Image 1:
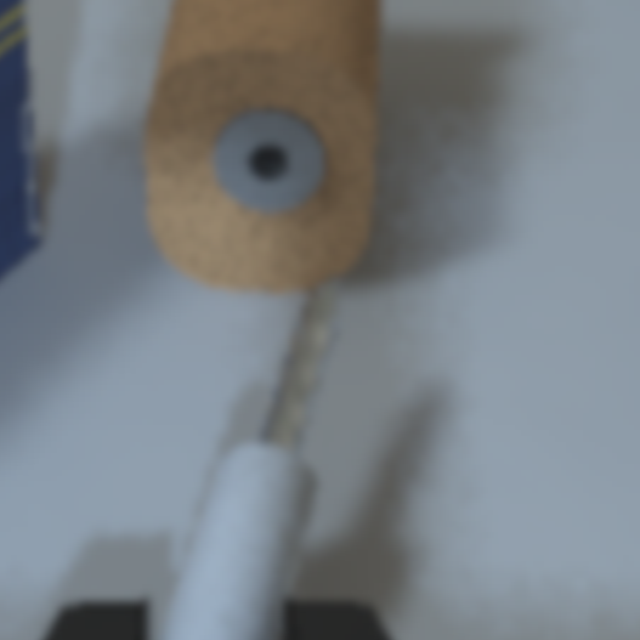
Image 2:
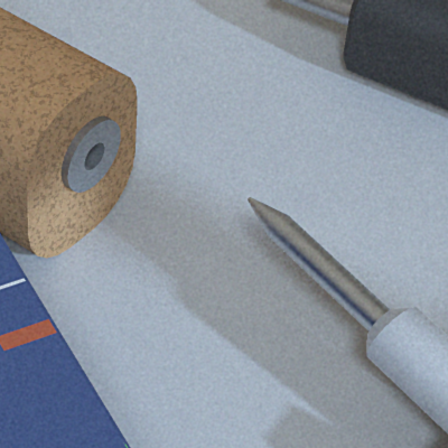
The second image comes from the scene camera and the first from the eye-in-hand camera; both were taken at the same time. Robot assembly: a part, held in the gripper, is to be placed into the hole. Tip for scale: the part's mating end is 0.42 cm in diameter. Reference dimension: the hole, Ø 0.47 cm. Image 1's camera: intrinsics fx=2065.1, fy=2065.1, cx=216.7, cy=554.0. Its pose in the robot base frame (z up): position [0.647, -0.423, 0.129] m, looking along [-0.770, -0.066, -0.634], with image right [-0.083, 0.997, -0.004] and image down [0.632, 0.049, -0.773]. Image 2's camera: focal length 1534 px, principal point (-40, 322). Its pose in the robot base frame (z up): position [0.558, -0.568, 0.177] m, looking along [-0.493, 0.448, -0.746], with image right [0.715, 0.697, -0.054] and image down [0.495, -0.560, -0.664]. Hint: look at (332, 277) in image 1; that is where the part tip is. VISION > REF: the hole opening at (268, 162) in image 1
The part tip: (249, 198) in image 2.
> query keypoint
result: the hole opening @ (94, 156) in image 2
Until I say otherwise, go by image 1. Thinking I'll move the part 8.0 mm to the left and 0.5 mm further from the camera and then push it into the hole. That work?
Not yet. Tilt the part's tail end 8° to the right and 9° nearer to the camera, pivoting on its tip. Then make that move, and slide it straight in.
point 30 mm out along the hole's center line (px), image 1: (249, 310)
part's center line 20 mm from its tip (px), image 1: (290, 411)
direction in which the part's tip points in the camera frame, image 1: [0.24, -0.72, 0.65]
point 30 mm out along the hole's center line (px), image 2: (253, 249)
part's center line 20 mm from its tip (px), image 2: (344, 287)
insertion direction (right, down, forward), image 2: [-0.72, -0.50, 0.49]
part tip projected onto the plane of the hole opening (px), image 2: (128, 130)
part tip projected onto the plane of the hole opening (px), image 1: (340, 165)
